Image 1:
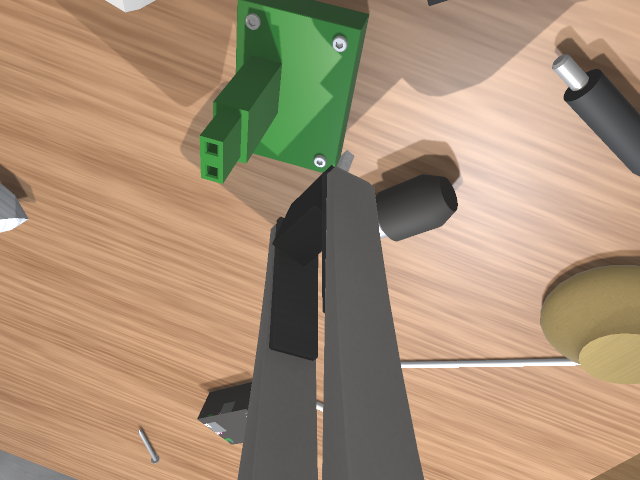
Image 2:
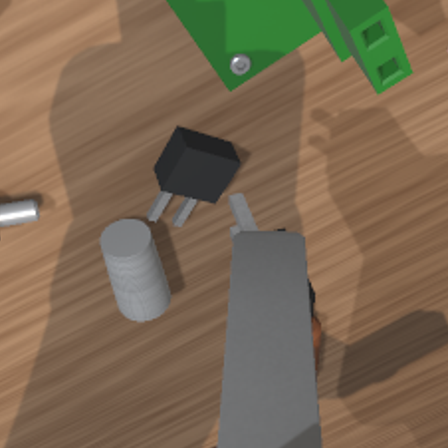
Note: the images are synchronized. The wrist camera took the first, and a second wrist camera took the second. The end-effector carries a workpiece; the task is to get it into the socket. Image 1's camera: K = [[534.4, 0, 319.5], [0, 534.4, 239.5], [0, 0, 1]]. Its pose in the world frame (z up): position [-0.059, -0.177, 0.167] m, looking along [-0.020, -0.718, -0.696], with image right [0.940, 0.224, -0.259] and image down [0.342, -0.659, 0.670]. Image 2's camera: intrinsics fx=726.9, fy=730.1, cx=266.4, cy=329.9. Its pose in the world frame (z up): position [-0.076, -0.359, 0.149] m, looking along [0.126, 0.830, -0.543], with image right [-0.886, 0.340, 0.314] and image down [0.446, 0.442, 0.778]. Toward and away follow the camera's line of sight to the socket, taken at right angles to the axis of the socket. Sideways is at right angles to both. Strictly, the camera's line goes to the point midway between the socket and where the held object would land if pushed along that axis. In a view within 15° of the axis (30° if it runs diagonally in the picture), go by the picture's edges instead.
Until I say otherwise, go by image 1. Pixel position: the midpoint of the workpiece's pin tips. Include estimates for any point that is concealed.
(338, 164)
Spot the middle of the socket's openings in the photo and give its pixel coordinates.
(211, 160)
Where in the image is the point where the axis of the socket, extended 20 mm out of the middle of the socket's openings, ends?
(179, 205)
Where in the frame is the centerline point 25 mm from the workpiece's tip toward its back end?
(311, 230)
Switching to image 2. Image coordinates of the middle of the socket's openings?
(382, 53)
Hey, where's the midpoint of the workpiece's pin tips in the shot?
(235, 215)
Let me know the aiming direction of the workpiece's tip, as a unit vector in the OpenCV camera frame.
[-0.31, -0.78, 0.54]
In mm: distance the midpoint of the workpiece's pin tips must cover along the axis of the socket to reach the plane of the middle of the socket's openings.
2.0 mm
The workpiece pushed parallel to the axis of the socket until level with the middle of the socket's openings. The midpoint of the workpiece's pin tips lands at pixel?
(232, 207)
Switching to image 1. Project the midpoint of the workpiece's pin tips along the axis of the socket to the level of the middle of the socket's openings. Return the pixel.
(340, 160)
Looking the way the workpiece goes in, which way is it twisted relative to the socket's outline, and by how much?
Clockwise, 28°
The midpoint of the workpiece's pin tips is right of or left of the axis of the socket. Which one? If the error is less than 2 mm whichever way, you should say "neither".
right
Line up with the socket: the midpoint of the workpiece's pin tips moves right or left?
left
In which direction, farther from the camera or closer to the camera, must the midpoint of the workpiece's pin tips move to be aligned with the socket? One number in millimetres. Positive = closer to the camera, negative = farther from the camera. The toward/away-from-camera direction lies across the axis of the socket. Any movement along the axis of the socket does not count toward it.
-22.5
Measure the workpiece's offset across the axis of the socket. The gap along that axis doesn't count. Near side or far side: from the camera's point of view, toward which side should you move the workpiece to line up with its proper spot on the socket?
Far side
